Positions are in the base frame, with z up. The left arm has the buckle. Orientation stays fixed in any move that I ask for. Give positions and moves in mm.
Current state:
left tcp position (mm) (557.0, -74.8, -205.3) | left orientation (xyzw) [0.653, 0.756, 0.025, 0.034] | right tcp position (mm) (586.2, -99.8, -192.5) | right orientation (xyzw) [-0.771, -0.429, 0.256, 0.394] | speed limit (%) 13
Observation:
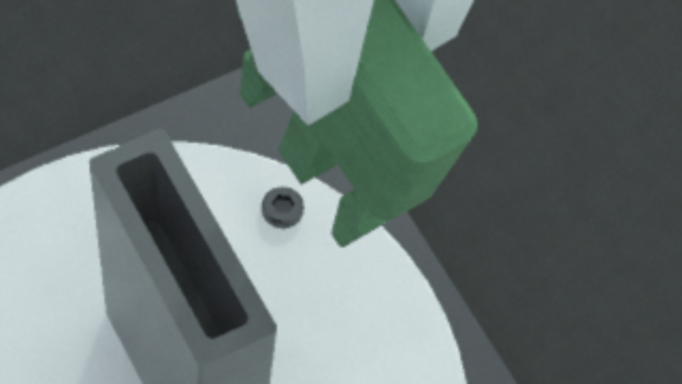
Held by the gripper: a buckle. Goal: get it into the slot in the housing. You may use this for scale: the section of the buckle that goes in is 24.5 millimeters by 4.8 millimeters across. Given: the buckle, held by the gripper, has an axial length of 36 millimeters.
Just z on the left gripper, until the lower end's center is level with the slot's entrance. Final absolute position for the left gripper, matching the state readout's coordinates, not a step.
(557.0, -74.8, -211.2)
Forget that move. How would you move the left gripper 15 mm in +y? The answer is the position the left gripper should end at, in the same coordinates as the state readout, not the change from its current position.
(557.0, -59.8, -205.3)
